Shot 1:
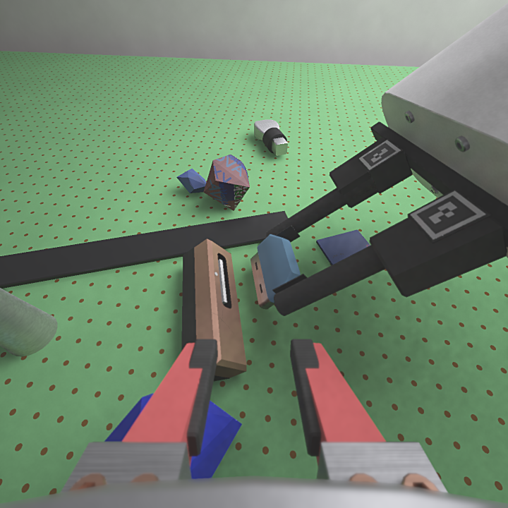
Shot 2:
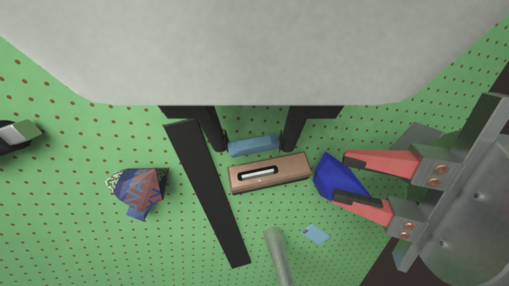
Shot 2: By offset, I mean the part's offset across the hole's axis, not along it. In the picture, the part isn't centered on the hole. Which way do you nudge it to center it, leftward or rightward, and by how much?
Rightward, 3.7 mm
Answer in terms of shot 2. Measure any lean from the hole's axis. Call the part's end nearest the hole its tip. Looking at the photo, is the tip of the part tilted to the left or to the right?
To the left.
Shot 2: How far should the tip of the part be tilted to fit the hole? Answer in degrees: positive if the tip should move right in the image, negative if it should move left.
+4°
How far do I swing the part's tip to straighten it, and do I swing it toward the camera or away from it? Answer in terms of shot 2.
16°, toward the camera
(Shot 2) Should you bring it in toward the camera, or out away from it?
In toward the camera
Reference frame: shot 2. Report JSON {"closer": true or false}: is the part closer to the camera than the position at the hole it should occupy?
{"closer": false}
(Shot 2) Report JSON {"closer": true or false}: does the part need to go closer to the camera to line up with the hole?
{"closer": true}
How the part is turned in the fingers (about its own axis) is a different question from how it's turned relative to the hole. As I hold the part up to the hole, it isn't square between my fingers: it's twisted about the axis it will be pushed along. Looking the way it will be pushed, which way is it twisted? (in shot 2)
Counterclockwise
